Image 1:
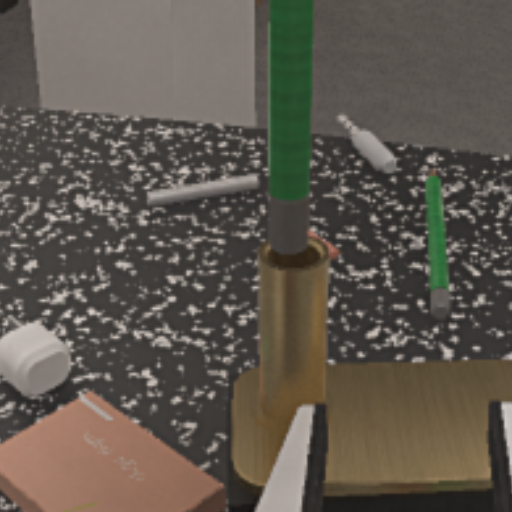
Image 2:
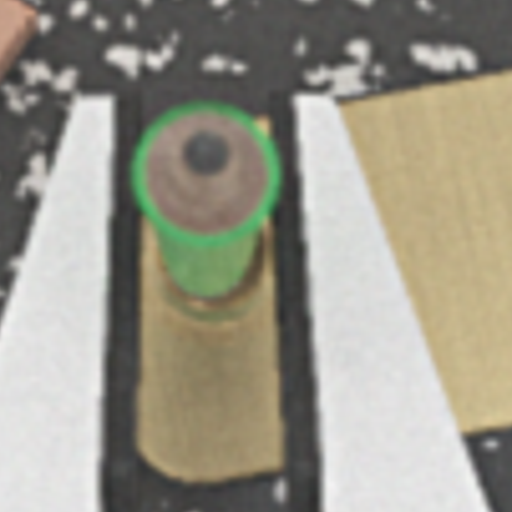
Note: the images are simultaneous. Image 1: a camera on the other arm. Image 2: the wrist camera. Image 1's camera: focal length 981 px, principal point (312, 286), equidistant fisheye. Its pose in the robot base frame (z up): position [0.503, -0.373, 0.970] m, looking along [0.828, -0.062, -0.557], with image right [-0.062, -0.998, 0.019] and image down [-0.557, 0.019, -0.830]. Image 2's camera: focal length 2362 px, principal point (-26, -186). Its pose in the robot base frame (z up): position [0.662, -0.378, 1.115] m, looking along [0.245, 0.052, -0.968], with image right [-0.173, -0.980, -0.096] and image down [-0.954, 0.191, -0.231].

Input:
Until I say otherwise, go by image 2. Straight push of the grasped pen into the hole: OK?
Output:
No. Shift the grasped pen 1.0 mm to the right. Then slide it straight in.
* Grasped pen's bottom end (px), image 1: (288, 247)
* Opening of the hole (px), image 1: (293, 252)
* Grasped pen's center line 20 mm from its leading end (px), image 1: (289, 159)
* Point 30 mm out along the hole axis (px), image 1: (295, 118)
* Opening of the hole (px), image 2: (214, 251)
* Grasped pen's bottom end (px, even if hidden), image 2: (205, 259)
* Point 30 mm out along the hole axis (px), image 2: (215, 234)
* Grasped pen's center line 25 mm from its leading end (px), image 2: (205, 247)
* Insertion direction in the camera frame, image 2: [0.10, 0.23, 0.97]
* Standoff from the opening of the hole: 1.6 mm
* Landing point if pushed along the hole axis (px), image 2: (205, 259)
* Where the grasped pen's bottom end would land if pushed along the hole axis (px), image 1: (288, 253)
